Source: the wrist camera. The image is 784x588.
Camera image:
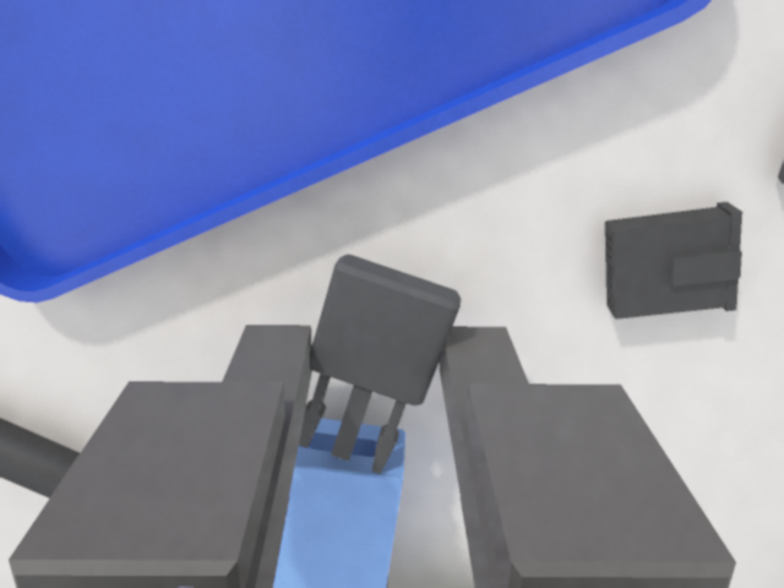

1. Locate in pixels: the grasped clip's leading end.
(341, 453)
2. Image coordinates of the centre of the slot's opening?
(329, 442)
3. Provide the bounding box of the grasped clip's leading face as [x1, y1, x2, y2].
[298, 432, 383, 474]
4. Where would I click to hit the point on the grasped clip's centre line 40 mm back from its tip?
(398, 283)
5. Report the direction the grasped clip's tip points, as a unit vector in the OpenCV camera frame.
[-0.28, 0.87, 0.41]
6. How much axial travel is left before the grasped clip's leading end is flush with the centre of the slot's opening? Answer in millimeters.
1.7 mm
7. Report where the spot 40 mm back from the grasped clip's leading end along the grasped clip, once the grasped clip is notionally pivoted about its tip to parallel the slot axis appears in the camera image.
(361, 274)
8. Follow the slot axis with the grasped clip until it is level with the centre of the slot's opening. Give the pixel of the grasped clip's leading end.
(340, 459)
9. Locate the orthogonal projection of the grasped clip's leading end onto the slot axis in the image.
(330, 436)
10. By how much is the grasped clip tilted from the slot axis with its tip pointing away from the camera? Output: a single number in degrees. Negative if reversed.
1
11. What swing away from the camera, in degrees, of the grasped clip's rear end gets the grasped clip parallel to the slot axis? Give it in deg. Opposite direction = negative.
1
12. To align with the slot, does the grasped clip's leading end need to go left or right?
Left
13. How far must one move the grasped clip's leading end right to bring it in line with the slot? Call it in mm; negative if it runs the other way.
-2.7
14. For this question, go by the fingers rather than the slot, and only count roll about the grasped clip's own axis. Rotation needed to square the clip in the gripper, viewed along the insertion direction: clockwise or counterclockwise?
Counterclockwise
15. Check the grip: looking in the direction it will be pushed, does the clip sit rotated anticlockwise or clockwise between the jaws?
It sits rotated clockwise between the jaws.
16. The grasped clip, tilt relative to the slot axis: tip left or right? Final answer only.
Left
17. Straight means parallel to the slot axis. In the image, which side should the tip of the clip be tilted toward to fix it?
Right
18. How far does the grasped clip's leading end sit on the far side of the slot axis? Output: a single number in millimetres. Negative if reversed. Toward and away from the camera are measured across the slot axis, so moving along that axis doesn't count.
-5.3
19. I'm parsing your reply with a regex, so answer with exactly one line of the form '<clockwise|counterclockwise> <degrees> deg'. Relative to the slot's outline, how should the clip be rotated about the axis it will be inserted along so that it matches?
counterclockwise 6 deg
